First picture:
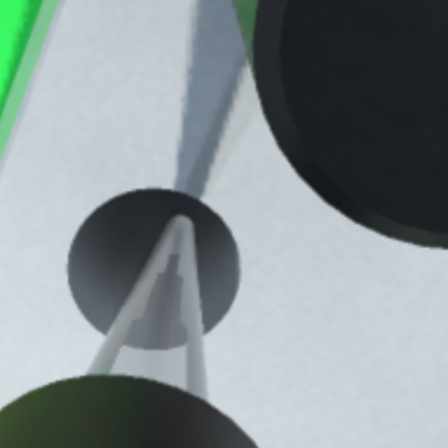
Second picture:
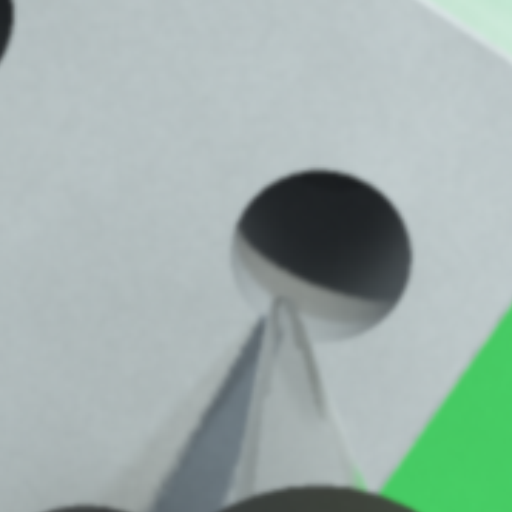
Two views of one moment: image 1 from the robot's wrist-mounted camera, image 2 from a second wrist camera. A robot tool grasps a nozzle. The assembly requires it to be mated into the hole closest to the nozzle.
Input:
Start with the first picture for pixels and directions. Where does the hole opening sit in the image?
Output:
(153, 270)
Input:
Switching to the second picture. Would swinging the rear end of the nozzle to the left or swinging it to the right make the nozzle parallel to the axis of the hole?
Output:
Left
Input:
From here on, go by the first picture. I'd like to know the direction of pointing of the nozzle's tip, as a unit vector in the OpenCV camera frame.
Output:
[0.16, -0.26, 0.95]
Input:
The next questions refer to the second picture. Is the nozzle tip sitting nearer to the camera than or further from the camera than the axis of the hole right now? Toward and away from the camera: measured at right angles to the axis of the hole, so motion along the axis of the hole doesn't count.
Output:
Further
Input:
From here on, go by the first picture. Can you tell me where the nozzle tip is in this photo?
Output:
(180, 228)
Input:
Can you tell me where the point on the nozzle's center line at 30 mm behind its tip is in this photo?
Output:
(148, 379)
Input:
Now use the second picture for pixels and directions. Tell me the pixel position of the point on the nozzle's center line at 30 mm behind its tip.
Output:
(297, 474)
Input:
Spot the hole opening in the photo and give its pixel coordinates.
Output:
(321, 257)
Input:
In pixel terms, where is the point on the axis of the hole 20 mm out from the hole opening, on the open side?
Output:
(310, 342)
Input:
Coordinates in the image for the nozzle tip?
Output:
(283, 308)
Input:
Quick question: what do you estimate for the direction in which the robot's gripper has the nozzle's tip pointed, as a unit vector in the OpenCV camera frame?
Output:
[-0.17, -0.33, 0.93]
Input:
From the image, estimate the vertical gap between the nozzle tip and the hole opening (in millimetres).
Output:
1.7 mm
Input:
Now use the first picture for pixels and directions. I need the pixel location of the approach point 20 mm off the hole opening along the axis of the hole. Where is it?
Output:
(156, 370)
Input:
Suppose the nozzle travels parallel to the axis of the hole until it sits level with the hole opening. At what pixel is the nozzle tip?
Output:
(179, 221)
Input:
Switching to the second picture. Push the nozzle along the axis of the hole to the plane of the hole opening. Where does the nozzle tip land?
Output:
(284, 301)
